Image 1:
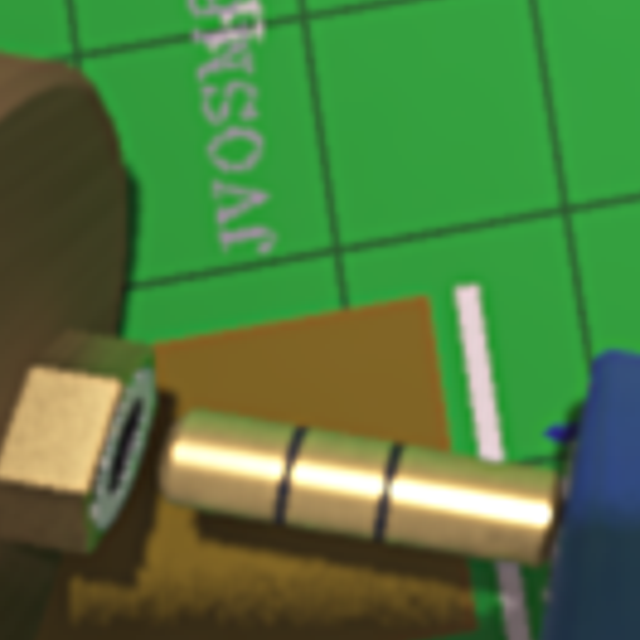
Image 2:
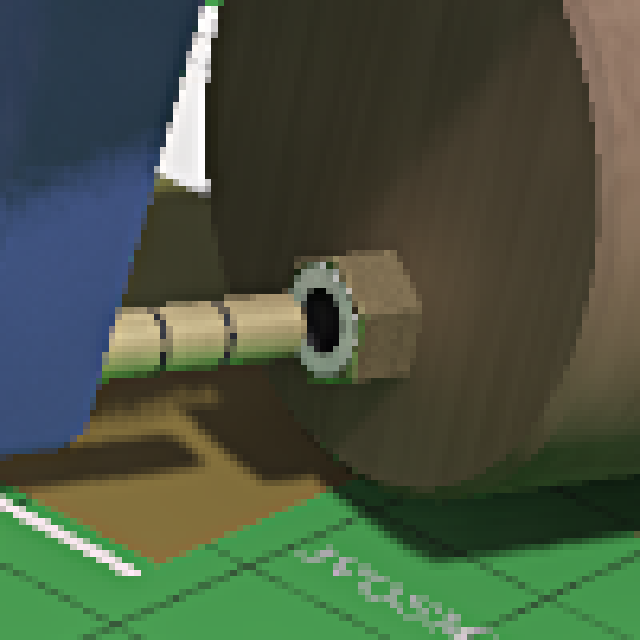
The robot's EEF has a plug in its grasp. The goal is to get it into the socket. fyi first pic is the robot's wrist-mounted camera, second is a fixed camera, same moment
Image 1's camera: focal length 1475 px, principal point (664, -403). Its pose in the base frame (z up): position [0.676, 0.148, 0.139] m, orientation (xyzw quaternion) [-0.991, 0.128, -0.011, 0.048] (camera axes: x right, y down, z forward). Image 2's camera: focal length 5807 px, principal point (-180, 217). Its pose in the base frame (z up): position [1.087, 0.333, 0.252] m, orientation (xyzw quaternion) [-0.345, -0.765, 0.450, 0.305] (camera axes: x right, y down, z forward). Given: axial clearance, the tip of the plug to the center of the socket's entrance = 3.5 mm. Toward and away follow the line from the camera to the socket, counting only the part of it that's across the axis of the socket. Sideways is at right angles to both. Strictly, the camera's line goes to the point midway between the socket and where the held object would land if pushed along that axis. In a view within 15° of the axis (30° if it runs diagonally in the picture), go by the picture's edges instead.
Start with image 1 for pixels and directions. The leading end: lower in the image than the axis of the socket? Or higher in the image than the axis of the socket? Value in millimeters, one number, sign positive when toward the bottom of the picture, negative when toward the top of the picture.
0.0
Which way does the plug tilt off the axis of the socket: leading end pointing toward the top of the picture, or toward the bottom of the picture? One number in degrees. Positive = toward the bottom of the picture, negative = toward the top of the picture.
0.0
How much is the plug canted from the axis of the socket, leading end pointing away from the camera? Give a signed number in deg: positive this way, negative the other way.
0.0
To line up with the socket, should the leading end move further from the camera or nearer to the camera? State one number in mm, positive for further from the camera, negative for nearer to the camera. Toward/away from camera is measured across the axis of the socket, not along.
0.0
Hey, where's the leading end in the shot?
(170, 453)
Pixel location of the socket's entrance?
(125, 445)
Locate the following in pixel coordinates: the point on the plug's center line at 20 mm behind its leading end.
(428, 497)
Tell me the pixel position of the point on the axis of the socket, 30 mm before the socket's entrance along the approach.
(513, 512)
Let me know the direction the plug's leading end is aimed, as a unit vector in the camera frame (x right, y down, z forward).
[-0.99, -0.16, 0.01]
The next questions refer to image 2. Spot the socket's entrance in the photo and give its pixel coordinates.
(321, 320)
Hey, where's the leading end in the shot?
(292, 324)
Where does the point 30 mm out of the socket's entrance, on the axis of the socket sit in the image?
(63, 350)
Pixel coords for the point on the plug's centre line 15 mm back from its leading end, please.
(164, 339)
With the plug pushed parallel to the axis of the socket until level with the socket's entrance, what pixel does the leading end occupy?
(321, 321)
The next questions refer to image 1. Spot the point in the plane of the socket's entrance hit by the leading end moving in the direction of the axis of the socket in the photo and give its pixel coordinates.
(125, 445)
